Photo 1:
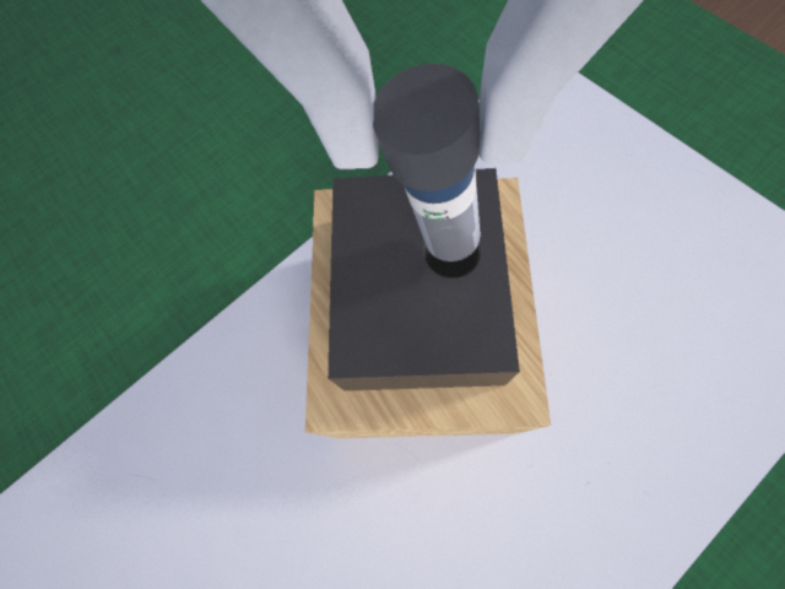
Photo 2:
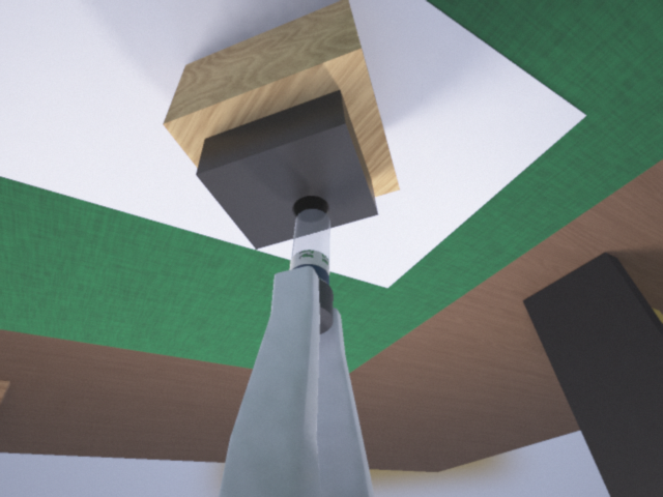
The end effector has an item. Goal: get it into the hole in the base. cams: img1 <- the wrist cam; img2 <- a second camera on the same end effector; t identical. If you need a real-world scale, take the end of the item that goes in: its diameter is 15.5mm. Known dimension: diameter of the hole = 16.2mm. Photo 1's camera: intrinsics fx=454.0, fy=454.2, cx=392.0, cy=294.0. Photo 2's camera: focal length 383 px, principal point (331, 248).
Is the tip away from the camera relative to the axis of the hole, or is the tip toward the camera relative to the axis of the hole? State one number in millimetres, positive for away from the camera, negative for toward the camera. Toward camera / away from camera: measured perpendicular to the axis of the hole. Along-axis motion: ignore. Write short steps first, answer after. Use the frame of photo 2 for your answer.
Photo 2: tip at (313, 221), hole at (310, 209)
Photo 1: tip at (452, 236), hole at (451, 251)
Let g be the gap along the axis, d the offset away from photo 2's camera, and s the offset to the right in photo 2
s ≈ 0.8 mm
In photo 2 it looks 5.4 mm out along the axis: 0.7 g + 0.71 d = 5.4
In photo 1 it looks -0.3 mm across the axis (right is positive): 0.98 d + 0.18 s = -0.3
Solving: g = 8.2 mm, d = -0.5 mm
Answer: -0.5
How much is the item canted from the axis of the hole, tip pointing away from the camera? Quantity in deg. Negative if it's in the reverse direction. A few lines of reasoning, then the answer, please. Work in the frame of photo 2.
If it were straight, the item would be seen about 46° from end-on
It's seen about 40° from end-on
Its back end leans 46 - 40 = 6° toward the camera, so its tip points away from the camera
Answer: 6
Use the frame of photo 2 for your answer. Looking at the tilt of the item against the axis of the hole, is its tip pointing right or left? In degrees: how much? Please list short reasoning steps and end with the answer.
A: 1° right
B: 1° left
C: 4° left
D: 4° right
Tip at (313, 221)
20 mm back along its center line: (310, 252)
If it were straight, that would be at (314, 256)
The difference has a component of 3.6 px left
At about 2.43 px/mm, that's 3.6 / 2.43 = 1.5 mm
Its back end leans asin(1.5 / 20) = 4° that way, so its tip points right
Answer: D
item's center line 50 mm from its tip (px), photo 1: (426, 122)
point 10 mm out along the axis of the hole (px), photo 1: (453, 236)
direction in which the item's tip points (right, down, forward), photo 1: [0.21, 0.29, 0.93]
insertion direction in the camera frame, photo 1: [0.08, 0.33, 0.94]
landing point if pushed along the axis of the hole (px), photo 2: (312, 208)
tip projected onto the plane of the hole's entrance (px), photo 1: (451, 249)
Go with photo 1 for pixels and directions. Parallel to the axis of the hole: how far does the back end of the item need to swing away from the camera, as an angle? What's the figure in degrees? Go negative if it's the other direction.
3
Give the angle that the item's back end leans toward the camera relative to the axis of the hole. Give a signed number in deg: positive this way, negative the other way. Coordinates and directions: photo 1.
3
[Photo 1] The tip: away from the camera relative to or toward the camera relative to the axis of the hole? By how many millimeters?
away, 0.8 mm
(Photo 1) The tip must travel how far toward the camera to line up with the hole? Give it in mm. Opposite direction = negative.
0.8
